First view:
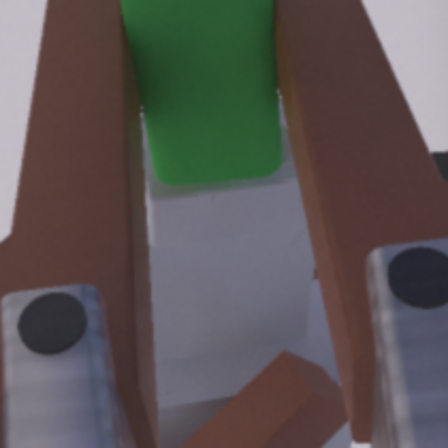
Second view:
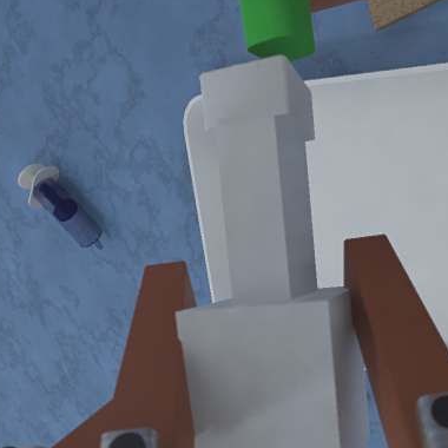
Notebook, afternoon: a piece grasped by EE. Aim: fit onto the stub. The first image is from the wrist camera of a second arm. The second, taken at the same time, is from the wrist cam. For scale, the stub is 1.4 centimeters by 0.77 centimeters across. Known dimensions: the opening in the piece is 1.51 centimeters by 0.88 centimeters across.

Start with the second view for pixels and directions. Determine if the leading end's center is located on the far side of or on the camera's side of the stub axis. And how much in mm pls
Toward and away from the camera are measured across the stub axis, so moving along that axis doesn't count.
Far side, 2.7 mm

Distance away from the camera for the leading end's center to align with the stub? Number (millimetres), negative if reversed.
-2.7

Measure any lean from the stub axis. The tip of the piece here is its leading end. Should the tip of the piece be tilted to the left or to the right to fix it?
The tip should be tilted to the left.

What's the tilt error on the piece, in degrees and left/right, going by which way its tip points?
3.1° right

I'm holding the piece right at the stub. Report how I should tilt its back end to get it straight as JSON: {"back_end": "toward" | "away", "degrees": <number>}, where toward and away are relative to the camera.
{"back_end": "away", "degrees": 4.8}

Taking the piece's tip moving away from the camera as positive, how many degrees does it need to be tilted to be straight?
-4.8°

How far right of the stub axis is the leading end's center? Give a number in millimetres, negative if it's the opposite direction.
-4.4

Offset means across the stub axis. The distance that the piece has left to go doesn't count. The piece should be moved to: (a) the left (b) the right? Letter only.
b

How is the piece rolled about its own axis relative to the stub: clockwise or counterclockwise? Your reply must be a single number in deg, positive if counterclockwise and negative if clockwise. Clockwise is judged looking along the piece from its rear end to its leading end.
-8.9

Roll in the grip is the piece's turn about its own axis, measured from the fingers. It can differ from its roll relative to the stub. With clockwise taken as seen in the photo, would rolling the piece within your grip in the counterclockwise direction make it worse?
Yes

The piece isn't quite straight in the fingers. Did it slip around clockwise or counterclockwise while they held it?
It slipped around counterclockwise, 16.4 degrees.
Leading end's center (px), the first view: [225, 144]
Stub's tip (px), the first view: [217, 156]
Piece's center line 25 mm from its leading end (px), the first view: [223, 277]
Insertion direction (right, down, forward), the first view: [-0.12, -0.73, -0.68]
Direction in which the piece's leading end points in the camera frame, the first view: [-0.03, -0.72, -0.70]
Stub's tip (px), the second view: [282, 50]
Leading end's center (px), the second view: [259, 83]
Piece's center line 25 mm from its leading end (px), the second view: [273, 235]
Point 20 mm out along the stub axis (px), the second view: [300, 180]
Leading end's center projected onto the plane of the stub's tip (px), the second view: [256, 61]
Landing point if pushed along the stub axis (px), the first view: [223, 123]
